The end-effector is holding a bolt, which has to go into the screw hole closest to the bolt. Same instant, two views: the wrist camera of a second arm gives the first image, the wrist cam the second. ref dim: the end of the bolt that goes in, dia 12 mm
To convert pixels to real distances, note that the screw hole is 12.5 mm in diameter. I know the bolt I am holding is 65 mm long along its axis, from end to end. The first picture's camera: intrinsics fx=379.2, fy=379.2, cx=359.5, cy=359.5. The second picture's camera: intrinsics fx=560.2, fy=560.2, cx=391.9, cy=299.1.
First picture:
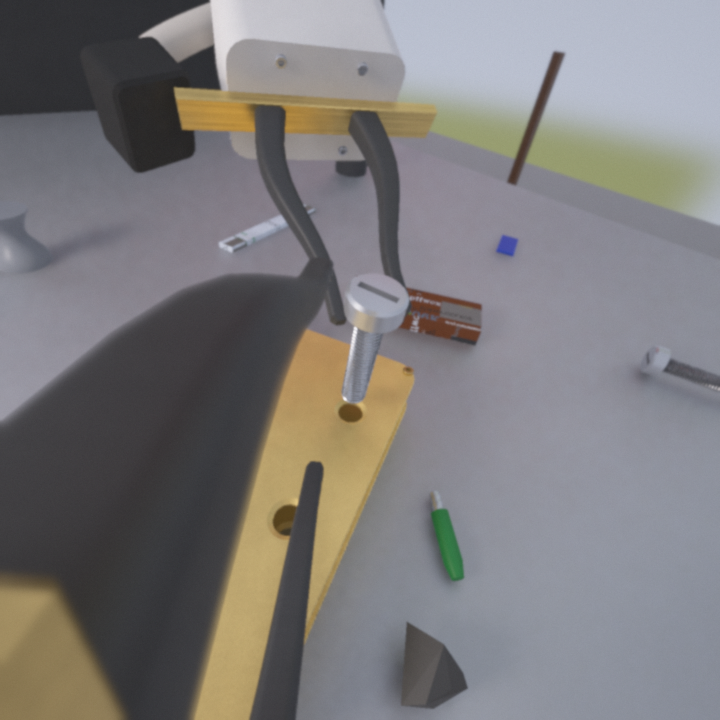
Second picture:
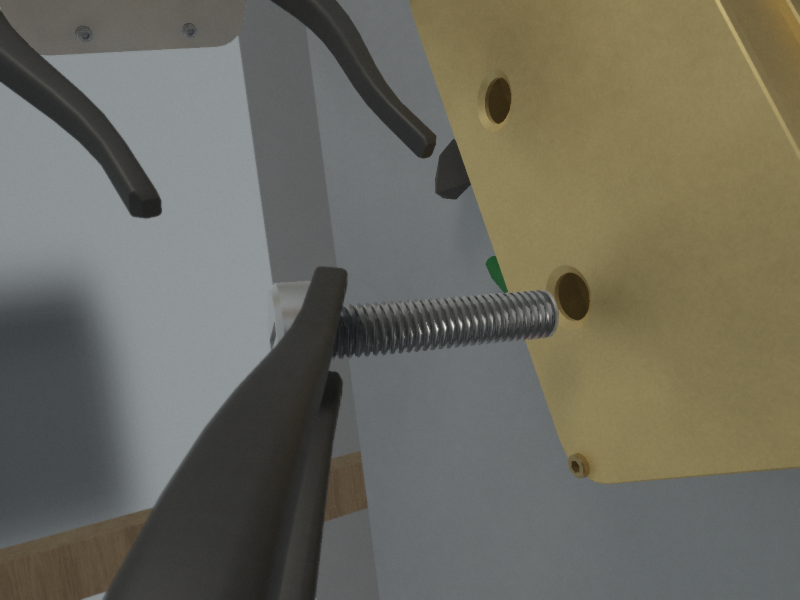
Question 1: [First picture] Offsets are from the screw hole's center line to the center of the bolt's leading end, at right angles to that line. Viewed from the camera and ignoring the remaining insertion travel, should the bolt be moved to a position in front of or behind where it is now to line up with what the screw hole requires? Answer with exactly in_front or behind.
in_front

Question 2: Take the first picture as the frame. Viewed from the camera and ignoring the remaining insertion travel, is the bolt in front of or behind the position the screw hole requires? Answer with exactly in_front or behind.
behind

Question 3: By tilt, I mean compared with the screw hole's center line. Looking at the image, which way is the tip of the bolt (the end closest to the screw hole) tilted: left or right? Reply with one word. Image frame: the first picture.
left

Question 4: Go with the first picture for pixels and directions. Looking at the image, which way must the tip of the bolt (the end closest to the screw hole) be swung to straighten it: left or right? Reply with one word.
right

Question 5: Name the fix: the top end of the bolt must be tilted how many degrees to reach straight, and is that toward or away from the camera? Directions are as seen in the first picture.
7.7 degrees away from the camera

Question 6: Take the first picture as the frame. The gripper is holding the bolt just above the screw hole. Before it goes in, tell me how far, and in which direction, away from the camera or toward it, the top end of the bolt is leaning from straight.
7.7 degrees, toward the camera
